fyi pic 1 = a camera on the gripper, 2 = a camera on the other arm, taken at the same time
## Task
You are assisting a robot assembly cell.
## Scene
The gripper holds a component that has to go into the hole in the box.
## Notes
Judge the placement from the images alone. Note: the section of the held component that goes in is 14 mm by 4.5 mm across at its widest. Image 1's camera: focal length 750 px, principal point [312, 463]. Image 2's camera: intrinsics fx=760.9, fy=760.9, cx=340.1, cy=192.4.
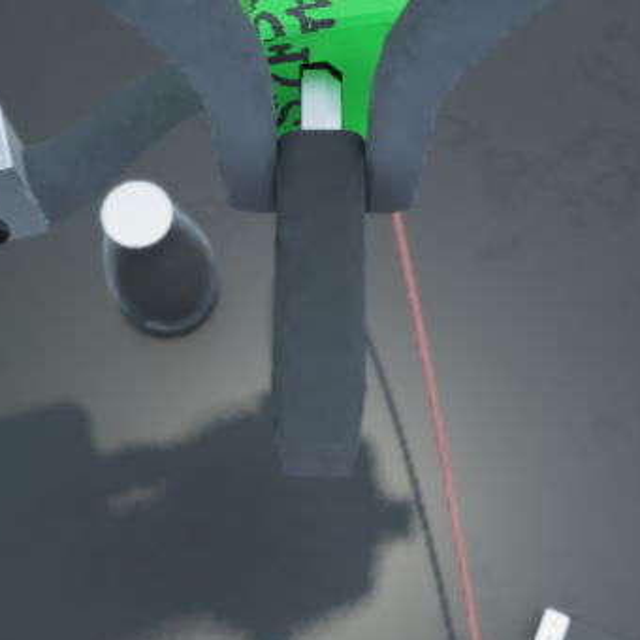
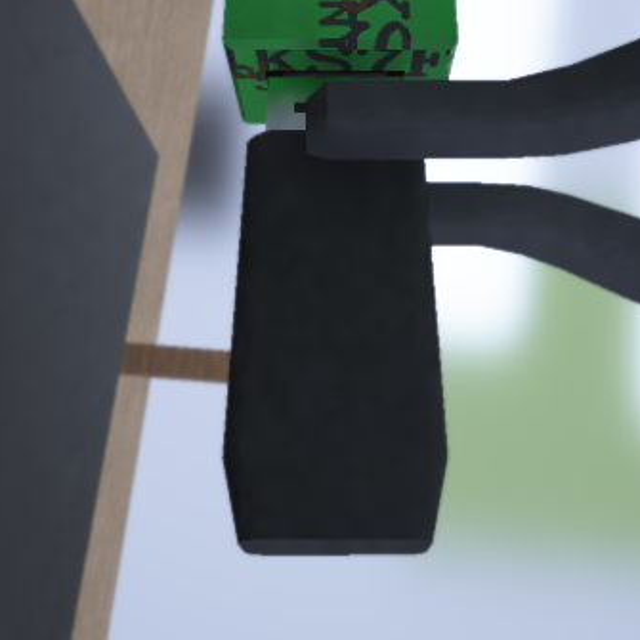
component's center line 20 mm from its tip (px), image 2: [335, 253]
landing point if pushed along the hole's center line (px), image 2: [335, 83]
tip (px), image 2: [335, 89]

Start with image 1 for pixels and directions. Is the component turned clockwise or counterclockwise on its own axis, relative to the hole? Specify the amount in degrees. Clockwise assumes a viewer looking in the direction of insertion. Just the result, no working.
0 degrees
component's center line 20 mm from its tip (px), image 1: [320, 255]
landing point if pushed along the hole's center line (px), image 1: [320, 105]
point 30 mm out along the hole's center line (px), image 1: [364, 325]
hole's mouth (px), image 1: [320, 106]
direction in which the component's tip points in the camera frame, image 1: [0.01, -0.97, 0.25]
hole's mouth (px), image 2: [335, 83]

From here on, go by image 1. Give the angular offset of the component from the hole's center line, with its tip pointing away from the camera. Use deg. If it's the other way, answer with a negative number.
2

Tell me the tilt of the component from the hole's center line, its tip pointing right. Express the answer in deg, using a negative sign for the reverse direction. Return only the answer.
10

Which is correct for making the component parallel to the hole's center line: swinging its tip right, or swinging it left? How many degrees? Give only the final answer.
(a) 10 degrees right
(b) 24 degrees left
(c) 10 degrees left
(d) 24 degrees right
c
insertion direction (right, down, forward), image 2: [0.00, -0.92, 0.38]
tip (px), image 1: [321, 110]
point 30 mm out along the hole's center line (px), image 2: [334, 364]

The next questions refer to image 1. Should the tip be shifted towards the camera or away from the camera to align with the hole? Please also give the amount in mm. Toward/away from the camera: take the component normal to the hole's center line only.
0.1 mm away

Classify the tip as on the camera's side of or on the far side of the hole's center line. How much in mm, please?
0.1 mm to the camera's side

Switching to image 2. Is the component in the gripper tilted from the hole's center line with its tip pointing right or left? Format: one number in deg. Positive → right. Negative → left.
0
